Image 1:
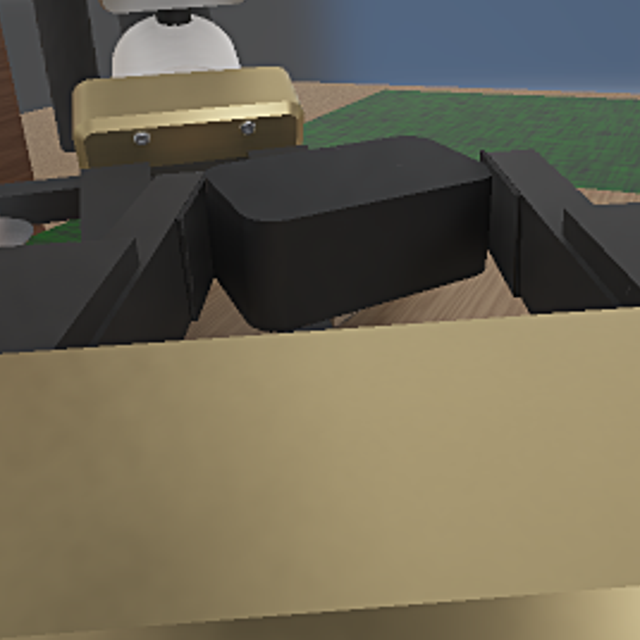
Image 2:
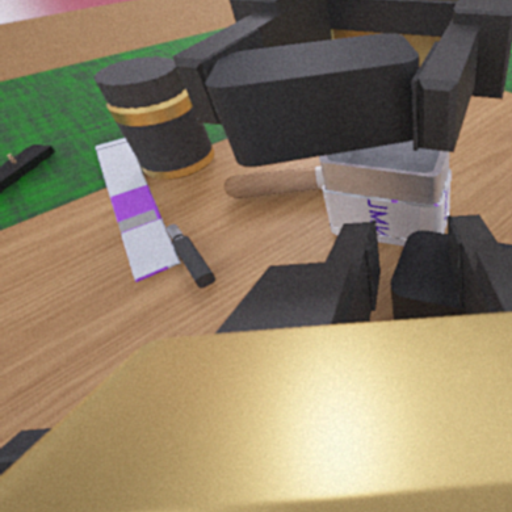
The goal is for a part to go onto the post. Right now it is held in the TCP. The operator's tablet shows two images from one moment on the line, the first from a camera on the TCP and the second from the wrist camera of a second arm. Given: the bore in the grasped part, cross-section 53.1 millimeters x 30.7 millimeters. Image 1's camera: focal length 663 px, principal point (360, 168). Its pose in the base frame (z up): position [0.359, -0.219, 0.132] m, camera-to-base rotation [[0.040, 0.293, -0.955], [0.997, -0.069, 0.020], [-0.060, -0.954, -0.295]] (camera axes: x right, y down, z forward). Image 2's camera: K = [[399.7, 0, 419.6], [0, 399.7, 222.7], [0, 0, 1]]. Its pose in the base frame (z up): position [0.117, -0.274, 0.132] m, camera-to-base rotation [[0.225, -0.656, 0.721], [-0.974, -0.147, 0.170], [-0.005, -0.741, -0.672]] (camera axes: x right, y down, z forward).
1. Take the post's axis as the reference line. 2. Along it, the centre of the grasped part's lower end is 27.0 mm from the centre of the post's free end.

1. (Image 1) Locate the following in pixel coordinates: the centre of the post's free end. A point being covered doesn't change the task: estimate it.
(327, 479)
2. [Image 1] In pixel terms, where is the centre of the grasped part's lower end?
(350, 267)
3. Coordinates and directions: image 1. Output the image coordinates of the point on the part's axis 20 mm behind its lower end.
(350, 184)
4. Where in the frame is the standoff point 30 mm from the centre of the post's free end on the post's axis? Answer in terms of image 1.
(314, 338)
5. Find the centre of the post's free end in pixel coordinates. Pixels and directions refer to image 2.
(386, 150)
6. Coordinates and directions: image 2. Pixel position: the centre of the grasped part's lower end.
(330, 130)
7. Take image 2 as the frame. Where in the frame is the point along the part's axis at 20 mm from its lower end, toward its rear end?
(317, 67)
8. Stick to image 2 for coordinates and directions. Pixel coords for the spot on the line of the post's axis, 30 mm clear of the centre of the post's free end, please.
(381, 81)
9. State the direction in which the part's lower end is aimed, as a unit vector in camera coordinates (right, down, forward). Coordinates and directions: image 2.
[0.06, 0.78, 0.62]
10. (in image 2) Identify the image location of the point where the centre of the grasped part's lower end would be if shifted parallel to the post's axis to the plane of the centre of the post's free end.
(342, 196)
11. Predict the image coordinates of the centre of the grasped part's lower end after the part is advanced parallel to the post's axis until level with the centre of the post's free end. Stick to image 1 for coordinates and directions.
(357, 371)
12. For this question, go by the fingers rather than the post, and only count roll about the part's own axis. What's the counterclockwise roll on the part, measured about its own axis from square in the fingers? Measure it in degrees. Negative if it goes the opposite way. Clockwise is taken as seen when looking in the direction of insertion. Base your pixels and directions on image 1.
27
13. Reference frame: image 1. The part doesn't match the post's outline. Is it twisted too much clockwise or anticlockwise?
anticlockwise
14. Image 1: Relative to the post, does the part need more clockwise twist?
Yes.
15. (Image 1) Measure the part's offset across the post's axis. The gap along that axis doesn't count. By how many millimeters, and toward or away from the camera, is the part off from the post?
33.4 mm away from the camera.
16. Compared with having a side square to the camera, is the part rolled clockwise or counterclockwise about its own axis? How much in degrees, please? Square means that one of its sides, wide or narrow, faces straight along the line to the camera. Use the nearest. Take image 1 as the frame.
Counterclockwise, 28 degrees
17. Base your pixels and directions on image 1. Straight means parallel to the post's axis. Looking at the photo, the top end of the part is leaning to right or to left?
right
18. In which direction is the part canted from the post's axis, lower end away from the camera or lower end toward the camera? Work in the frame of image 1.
Away
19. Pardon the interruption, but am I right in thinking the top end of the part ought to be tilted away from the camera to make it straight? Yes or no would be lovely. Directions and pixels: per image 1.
Yes
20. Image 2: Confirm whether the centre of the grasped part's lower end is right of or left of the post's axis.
Left
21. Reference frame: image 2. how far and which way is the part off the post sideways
19.2 mm left
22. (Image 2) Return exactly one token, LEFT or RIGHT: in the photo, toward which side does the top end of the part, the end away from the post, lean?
LEFT
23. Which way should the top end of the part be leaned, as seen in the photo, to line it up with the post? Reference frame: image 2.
Right
